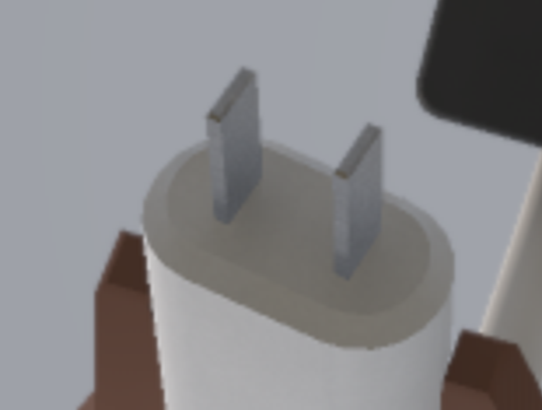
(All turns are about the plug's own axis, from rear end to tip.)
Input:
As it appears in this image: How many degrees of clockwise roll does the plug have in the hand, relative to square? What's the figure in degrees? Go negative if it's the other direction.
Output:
9.7

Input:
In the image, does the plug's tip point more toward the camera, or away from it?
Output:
toward

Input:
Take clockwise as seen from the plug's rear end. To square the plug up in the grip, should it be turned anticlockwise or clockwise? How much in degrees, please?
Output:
clockwise, 9.7°

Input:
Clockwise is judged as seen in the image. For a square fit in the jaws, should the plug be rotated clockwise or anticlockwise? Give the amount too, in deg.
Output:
anticlockwise, 9.7°
